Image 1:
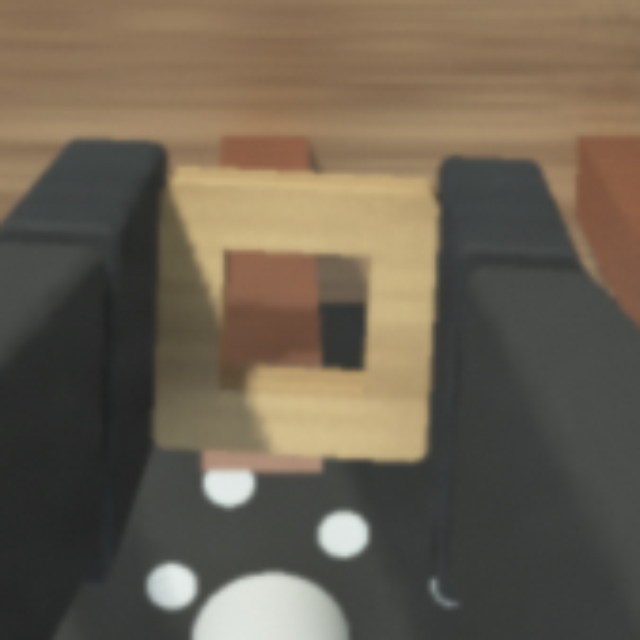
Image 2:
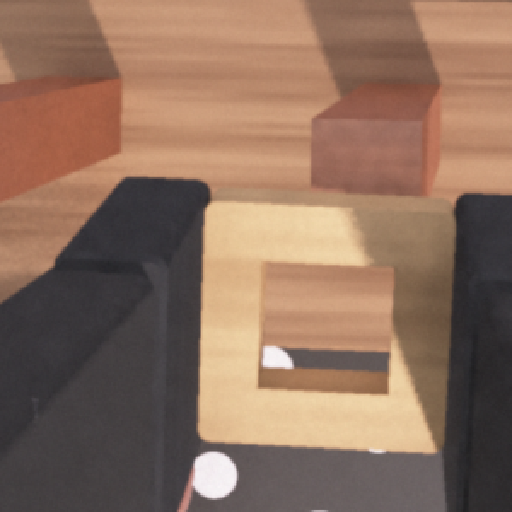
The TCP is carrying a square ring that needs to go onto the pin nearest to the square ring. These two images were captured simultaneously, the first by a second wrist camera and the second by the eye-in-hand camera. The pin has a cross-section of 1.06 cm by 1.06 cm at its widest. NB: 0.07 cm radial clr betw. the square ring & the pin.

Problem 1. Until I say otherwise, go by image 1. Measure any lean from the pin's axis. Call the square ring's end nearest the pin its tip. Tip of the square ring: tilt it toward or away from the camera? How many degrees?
Toward, 6°
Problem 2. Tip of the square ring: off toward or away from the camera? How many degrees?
Away, 6°
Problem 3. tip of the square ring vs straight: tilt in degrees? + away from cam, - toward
+6°
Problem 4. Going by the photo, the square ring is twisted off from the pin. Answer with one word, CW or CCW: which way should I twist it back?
CCW
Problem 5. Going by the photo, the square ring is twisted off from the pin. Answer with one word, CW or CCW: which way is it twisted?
CW
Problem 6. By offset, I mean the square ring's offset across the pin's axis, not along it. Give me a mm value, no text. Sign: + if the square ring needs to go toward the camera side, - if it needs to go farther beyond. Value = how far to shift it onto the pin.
-12.2
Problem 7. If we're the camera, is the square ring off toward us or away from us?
toward us
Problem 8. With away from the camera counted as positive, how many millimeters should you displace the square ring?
12.2 mm
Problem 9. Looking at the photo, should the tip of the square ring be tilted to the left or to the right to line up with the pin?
To the left.
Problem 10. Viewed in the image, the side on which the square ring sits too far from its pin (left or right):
Right
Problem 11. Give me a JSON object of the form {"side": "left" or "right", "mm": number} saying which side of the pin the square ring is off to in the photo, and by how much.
{"side": "right", "mm": 3.2}
